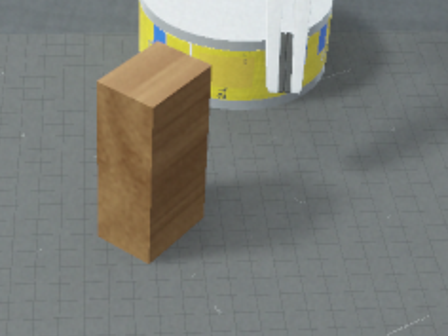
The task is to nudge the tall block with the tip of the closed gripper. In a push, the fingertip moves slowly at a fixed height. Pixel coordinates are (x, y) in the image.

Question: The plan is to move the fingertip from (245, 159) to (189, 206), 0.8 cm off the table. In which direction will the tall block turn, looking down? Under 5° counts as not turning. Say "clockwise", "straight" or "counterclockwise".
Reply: clockwise
